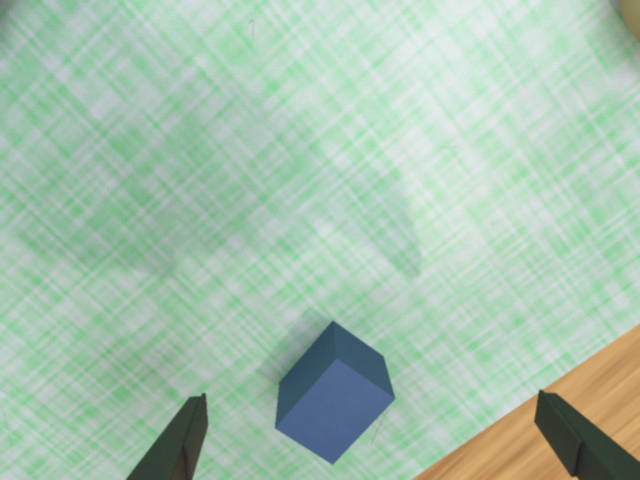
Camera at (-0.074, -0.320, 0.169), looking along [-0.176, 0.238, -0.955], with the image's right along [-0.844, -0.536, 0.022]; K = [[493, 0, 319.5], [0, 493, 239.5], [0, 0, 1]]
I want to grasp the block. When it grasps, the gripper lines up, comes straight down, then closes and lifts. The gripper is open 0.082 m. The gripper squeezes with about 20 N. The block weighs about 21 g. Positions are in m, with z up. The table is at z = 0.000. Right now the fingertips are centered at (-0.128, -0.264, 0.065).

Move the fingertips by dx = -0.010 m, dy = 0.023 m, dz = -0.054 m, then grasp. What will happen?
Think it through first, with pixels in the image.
Open fingertips: (230, 375) and (453, 372)
Their height above the table: 0.011 m
Way in: clear.
The fingers overlap it by 0.017 m from their tips.
Width at the pads: 0.035 m
Once gripped, the pads press on it about 10° from head-on.
Weight: about 21 g
Center of mass: (332, 389), 0.006 m horizontally from the middle of where it's gripped
The pads can hold that.
Answer: It's held firmly, and lifts cleanly.
